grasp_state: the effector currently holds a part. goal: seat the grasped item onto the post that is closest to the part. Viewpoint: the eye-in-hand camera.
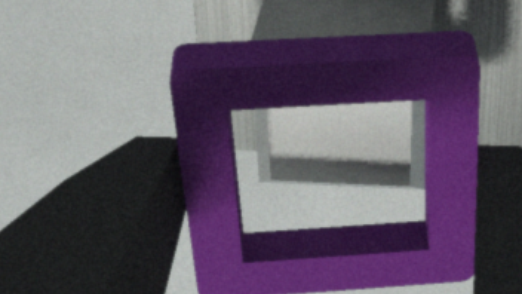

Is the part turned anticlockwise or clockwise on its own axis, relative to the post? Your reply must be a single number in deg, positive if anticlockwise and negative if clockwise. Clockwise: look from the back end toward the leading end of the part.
1
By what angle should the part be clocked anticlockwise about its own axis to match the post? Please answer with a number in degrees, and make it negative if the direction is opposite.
-1
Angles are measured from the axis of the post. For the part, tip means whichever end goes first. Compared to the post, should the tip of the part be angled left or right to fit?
Right.
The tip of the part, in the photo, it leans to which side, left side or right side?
left
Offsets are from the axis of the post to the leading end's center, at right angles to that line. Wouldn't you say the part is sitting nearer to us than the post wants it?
Yes
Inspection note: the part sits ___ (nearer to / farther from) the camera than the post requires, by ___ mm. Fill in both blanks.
Nearer to, 2.3 mm
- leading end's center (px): (331, 154)
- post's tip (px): (339, 126)
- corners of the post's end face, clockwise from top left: (264, 62), (412, 69), (410, 186), (270, 180)
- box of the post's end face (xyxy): [264, 62, 412, 186]
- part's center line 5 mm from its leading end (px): (333, 179)
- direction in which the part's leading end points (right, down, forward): [-0.15, -0.56, 0.81]
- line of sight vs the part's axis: 37°
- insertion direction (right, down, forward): [-0.01, -0.55, 0.84]
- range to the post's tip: 17.5 cm
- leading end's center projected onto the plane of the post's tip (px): (339, 112)
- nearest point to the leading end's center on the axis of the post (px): (331, 169)
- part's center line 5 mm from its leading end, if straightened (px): (327, 179)
